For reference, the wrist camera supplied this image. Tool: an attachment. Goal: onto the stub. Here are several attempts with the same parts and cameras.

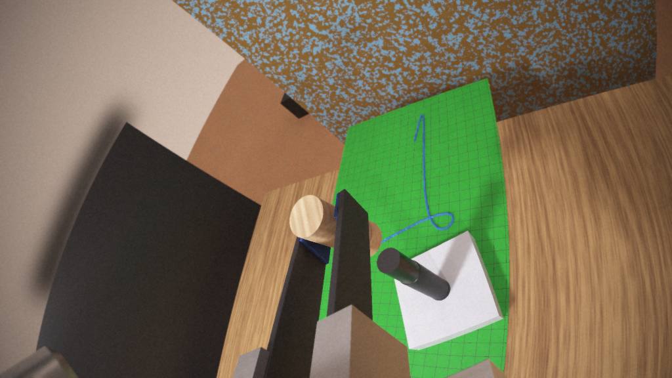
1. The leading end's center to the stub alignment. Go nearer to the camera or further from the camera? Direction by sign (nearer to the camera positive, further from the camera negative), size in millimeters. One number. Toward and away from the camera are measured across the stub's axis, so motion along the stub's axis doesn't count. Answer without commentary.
-0.4
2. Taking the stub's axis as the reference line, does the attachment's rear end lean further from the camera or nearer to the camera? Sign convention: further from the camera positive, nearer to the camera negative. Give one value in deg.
-10
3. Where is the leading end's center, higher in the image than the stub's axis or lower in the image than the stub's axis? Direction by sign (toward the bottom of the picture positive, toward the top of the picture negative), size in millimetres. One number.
-4.2
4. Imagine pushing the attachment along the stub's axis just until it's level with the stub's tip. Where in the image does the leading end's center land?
[391, 255]
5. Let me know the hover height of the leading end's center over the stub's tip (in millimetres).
34.1

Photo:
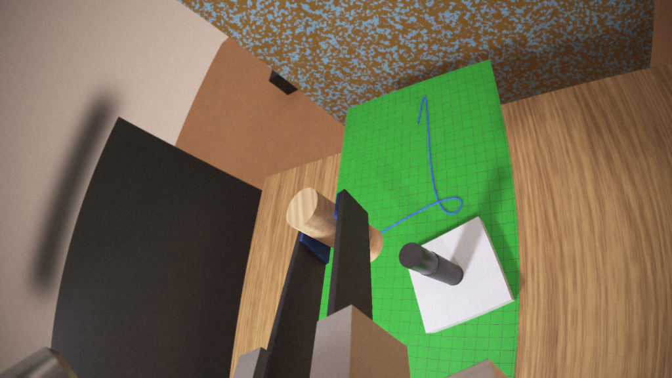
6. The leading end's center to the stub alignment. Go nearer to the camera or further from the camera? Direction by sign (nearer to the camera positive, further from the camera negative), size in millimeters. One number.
4.8
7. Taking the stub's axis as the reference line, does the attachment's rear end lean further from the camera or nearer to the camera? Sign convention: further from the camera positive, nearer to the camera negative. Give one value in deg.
3
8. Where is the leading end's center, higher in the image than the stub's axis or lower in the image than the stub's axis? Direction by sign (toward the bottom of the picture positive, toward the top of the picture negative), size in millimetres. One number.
6.4
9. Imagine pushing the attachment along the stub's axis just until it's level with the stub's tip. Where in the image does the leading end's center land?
[401, 260]
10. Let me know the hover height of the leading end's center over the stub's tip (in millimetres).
48.2

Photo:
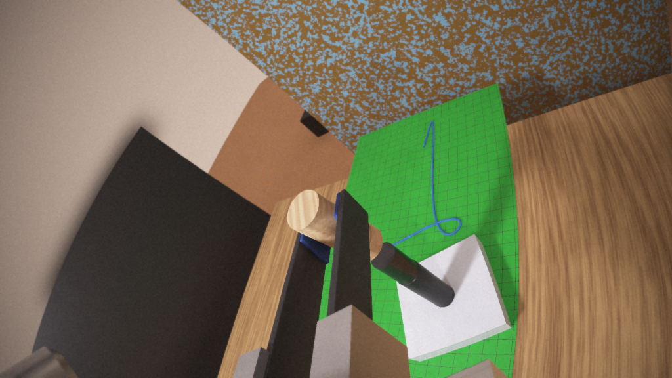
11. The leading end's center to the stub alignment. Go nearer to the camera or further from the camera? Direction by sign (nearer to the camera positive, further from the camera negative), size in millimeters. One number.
-0.4
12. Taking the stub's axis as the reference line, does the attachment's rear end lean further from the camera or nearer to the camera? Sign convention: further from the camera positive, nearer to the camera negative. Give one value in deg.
-9
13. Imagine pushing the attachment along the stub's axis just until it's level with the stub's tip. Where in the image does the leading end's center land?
[383, 255]
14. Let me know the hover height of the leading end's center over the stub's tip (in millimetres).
19.2

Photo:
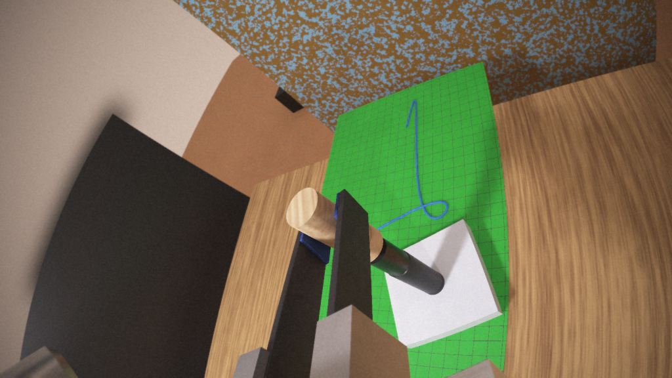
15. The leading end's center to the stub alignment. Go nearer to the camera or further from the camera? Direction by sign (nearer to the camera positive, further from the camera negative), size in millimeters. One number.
0.0
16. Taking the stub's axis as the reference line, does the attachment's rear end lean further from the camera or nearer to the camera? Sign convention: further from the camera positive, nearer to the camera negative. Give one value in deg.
0
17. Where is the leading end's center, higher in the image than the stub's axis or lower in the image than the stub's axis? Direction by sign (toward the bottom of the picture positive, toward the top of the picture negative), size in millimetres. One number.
0.0
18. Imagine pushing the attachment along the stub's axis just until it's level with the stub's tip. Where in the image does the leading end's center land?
[373, 249]
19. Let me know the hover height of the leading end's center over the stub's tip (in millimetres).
7.7

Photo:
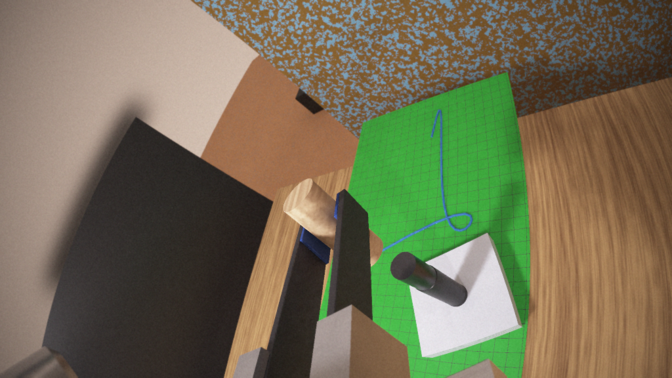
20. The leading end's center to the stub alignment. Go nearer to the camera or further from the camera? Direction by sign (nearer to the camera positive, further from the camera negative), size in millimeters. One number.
5.9
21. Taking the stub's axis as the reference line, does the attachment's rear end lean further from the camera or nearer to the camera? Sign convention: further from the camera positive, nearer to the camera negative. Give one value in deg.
10
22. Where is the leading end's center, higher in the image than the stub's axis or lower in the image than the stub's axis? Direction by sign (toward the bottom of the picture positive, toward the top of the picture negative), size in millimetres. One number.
4.4
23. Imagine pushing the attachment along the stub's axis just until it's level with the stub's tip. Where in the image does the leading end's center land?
[393, 267]
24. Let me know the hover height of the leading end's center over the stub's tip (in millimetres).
31.4

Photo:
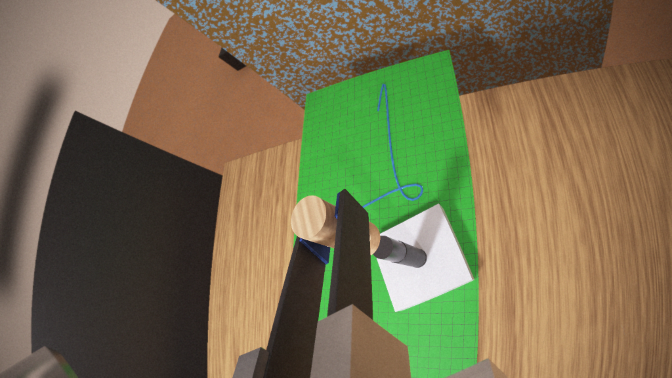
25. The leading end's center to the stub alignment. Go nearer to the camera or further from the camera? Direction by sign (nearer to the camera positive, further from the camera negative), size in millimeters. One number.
-11.5
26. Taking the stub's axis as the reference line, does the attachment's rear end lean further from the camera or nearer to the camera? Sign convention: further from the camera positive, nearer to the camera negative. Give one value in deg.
2
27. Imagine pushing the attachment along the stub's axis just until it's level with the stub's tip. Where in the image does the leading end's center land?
[394, 249]
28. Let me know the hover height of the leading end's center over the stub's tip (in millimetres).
56.7

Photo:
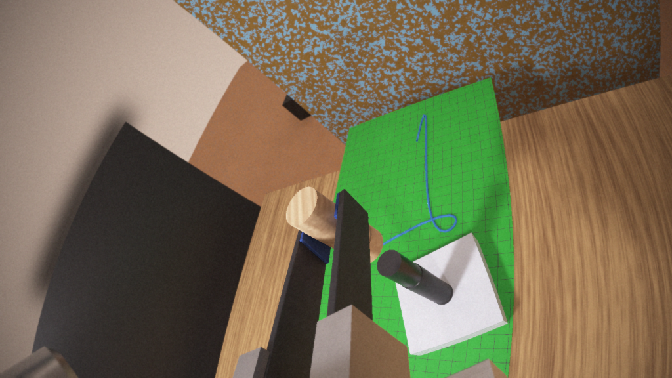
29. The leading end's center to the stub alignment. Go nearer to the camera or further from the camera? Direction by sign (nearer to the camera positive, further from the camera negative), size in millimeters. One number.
0.8
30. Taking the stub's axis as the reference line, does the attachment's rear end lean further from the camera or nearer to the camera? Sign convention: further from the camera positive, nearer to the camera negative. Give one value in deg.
0
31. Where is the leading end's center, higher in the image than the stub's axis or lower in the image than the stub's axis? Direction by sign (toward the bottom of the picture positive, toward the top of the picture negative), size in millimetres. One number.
-2.0
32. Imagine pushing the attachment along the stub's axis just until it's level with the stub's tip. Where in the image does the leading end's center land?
[389, 260]
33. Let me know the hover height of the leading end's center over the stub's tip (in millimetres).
28.4

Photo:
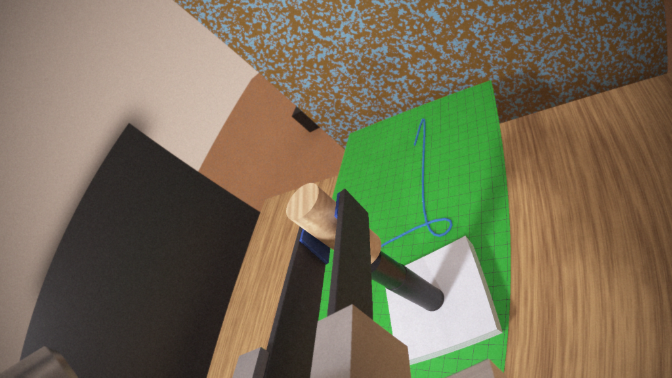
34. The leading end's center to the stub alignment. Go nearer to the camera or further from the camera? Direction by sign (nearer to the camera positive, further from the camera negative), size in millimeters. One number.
-1.6
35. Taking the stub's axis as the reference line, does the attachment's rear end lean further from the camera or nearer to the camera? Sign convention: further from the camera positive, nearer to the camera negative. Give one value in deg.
-2
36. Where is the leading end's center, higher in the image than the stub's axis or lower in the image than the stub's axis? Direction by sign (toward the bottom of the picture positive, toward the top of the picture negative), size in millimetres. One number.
-4.3
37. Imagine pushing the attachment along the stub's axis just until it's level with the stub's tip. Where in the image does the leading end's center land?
[373, 255]
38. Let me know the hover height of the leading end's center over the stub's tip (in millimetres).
9.9
